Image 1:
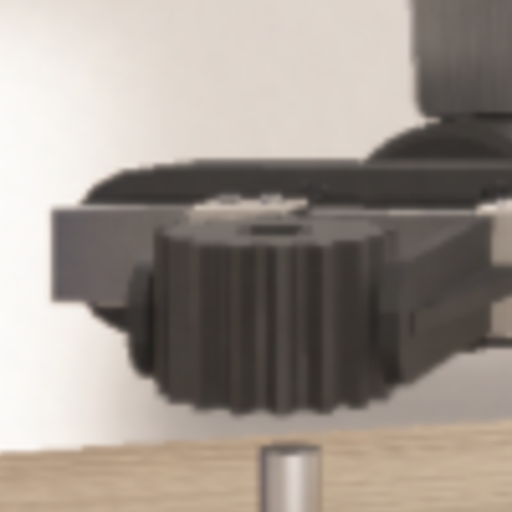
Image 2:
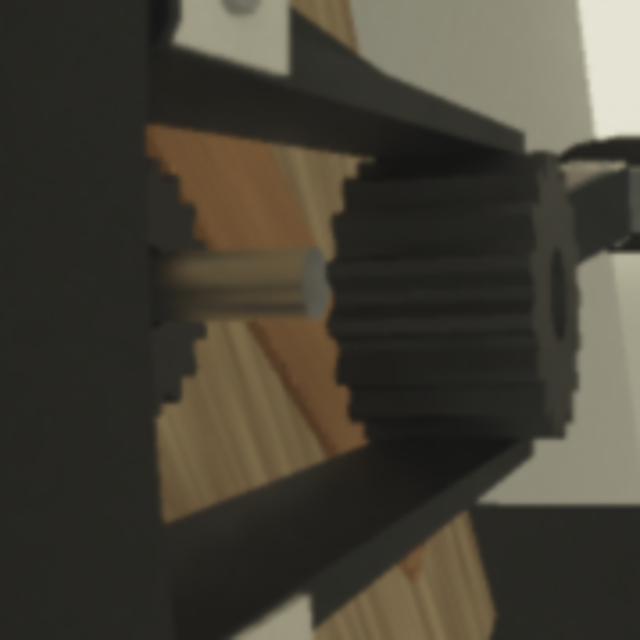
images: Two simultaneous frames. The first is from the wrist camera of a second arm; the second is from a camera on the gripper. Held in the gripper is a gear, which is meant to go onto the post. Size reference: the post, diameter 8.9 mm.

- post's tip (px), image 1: (290, 448)
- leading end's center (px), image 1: (275, 390)
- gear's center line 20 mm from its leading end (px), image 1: (275, 248)
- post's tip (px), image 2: (316, 283)
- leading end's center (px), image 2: (372, 301)
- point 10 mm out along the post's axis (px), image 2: (392, 281)
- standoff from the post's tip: 7.8 mm
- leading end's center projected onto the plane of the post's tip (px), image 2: (313, 302)
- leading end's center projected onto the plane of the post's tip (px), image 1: (276, 446)
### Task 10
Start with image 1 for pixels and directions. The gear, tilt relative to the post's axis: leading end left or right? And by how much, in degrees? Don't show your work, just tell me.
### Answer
0°
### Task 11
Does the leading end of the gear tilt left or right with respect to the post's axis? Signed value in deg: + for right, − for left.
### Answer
0
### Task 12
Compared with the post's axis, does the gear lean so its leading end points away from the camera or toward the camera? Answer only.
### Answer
away
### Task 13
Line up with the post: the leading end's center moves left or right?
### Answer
right
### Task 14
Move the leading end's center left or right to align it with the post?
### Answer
right
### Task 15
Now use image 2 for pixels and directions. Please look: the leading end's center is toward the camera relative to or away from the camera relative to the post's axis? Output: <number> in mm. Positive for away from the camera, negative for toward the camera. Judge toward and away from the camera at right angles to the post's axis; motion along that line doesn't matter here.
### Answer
-1.1
